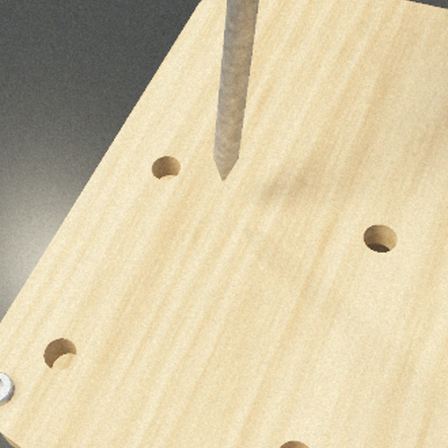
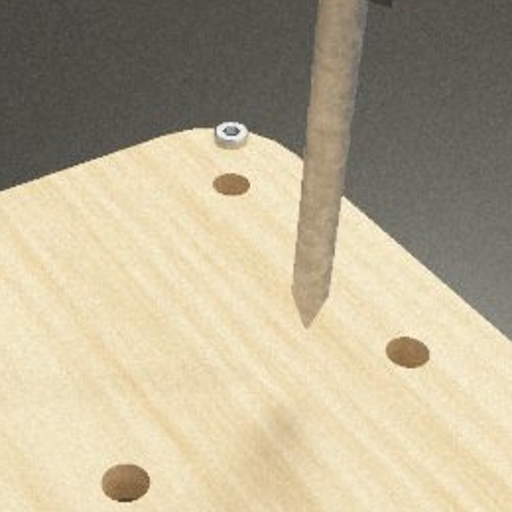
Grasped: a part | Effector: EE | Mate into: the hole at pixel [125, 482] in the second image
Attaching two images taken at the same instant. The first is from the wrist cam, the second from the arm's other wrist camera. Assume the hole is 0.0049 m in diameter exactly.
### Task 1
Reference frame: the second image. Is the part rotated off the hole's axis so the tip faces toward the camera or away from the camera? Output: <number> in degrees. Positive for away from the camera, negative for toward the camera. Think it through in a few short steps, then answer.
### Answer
If it were straight, the part would be seen about 47° from end-on
It's seen about 39° from end-on
Its top leans 47 - 39 = 8° toward the camera, so its tip points away from the camera
=> 8

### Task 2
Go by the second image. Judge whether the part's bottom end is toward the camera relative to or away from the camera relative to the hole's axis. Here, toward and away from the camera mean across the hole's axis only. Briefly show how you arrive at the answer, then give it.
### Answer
The second image: tip at (306, 326), hole at (125, 482)
The first image: tip at (223, 179), hole at (380, 238)
Let g be the gap along the axis, d the offset away from the second image's camera, and s the offset to the right in the second image
s ≈ 17.7 mm
In the second image it looks 15.2 mm out along the axis: 0.63 g + 0.77 d - 0.09 s = 15.2
In the first image it looks 3.9 mm out along the axis: 0.52 g - 0.63 d + 0.57 s = 3.9
Solving: g = 7.3 mm, d = 15.8 mm
=> away
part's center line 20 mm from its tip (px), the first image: (233, 86)
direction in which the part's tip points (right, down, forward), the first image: [0.02, 0.64, 0.76]
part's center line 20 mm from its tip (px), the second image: (321, 190)
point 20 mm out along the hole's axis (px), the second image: (120, 338)
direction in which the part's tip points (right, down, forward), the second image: [0.02, 0.64, 0.76]
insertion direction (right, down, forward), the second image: [0.01, 0.74, 0.67]
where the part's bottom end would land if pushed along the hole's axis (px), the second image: (301, 374)
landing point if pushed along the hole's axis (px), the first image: (225, 205)

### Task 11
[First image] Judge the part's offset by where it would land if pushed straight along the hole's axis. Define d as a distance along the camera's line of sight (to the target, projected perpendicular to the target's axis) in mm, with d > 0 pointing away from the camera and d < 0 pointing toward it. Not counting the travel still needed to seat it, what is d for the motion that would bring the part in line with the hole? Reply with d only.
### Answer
-4.3

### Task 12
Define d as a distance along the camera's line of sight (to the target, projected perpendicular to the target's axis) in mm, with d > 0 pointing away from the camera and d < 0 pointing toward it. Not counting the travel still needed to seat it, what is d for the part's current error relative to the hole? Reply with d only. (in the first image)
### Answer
4.3
